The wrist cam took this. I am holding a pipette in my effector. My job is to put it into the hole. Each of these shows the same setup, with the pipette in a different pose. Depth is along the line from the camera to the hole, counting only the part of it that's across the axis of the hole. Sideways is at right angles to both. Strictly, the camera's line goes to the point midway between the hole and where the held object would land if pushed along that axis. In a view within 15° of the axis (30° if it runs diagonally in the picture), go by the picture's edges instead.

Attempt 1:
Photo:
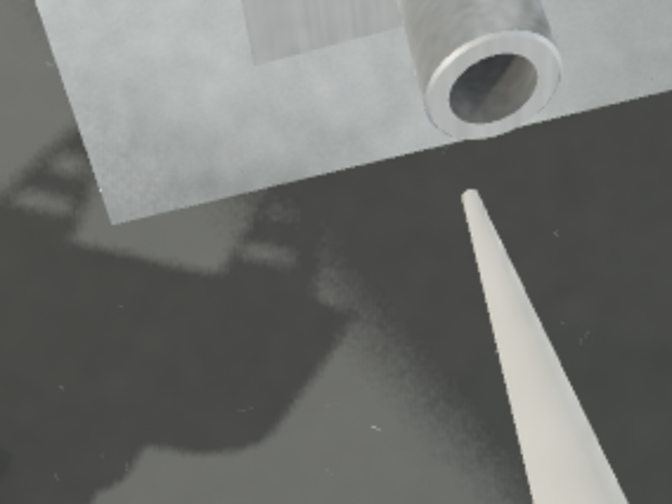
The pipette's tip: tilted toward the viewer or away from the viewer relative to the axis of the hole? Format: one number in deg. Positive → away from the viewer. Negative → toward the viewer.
7
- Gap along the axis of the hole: 0.63 cm

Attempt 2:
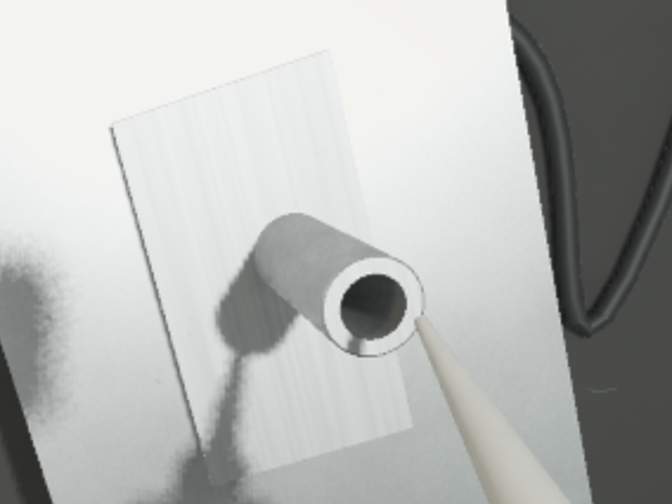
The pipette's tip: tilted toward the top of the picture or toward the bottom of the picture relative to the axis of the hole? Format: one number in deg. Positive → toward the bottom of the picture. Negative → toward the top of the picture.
-17
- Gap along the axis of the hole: 2.12 cm

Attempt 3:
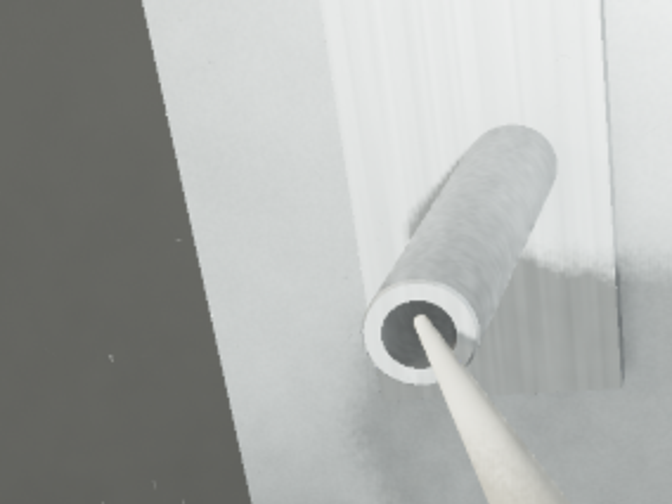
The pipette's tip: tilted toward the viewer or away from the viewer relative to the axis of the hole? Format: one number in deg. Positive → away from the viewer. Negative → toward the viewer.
8
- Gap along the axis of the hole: 0.05 cm
